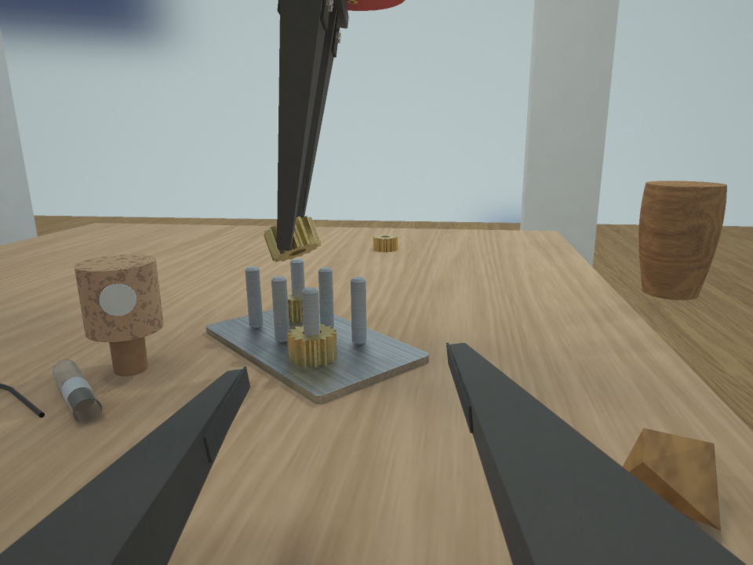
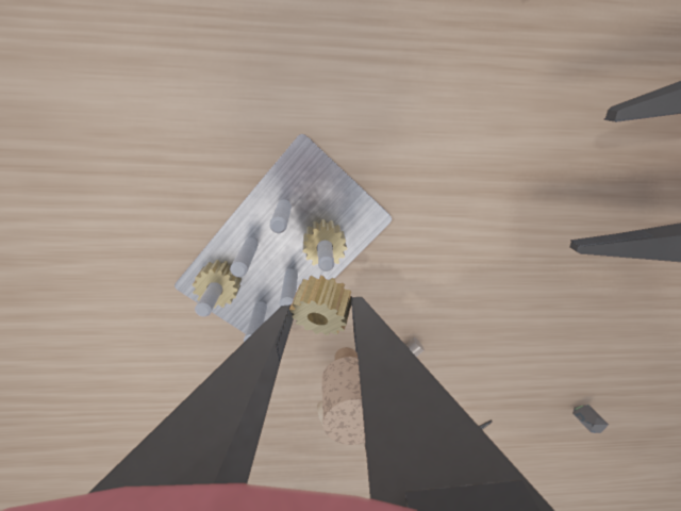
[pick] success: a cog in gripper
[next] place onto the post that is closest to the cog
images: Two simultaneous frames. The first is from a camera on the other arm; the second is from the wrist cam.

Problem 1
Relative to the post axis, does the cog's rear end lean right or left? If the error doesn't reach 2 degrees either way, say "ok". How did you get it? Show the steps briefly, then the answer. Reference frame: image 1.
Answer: Leading end at [297, 252]
10 mm back along its center line: [290, 232]
If it were straight, that would be at [296, 231]
The difference has a component of 6.4 px left
At about 2.19 px/mm, that's 6.4 / 2.19 = 2.9 mm
Its rear end leans asin(2.9 / 10) = 17° that way, so its leading end points right
=> Left
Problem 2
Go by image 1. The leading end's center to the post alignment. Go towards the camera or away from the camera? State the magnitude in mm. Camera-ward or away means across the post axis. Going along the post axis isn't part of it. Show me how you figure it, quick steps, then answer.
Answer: Image 1: leading end at [297, 252], post at [310, 288]
Image 2: leading end at [325, 293], post at [326, 265]
Let g be the gap along the axis, d the offset away from image 1's camera, and s the offset to the right in image 1
s ≈ -5.1 mm
In image 1 it looks 17.0 mm out along the axis: 0.96 g + 0.27 d = 17.0
In image 2 it looks -1.3 mm across the axis (right is positive): -0.98 d - 0.19 s = -1.3
Solving: g = 17.1 mm, d = 2.3 mm
=> Towards, 2.3 mm
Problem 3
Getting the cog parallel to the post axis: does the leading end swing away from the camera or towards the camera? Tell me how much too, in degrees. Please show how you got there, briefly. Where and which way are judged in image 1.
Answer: If it were straight, the cog would be seen about 78° from end-on
It's seen about 101° from end-on
Its rear end leans 101 - 78 = 23° away from the camera, so its leading end points towards the camera
=> Away, 23 degrees
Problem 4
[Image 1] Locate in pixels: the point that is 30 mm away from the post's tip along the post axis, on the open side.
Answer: [307, 225]
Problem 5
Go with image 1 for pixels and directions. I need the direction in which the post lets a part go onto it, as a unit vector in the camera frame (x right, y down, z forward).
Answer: [0.01, 0.96, 0.26]
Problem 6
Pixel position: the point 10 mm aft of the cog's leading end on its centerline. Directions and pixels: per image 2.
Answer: [319, 312]
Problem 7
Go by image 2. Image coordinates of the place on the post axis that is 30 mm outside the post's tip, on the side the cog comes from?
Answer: [329, 297]
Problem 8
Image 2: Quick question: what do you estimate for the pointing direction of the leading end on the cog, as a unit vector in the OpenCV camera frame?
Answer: [0.22, -0.70, 0.68]
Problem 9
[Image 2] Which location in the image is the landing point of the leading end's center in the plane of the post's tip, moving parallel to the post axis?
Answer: [324, 275]
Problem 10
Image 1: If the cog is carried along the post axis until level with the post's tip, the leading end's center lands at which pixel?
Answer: [299, 287]
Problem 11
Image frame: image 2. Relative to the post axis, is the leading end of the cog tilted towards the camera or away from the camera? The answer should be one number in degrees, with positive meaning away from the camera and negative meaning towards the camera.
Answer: -23
